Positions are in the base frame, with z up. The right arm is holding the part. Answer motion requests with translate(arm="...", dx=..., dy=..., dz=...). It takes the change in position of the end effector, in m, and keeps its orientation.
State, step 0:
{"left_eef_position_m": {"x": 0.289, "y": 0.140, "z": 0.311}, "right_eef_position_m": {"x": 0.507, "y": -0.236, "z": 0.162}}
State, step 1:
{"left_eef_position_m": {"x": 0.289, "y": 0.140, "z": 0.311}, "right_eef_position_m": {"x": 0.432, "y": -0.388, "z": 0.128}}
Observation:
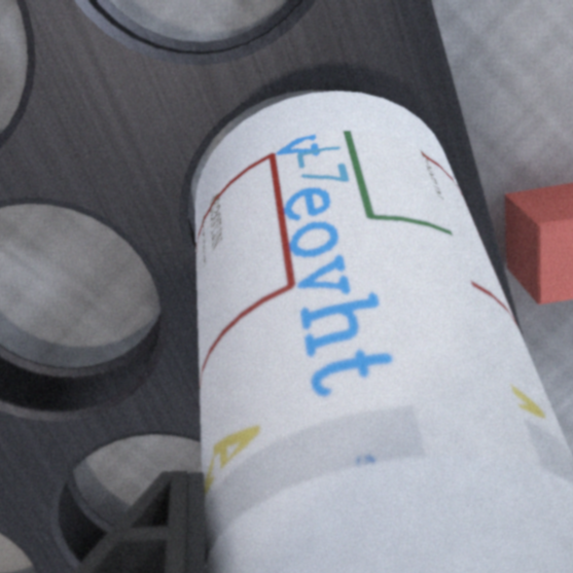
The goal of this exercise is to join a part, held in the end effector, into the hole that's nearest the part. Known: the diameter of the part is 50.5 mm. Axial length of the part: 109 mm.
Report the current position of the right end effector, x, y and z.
{"x": 0.432, "y": -0.388, "z": 0.128}
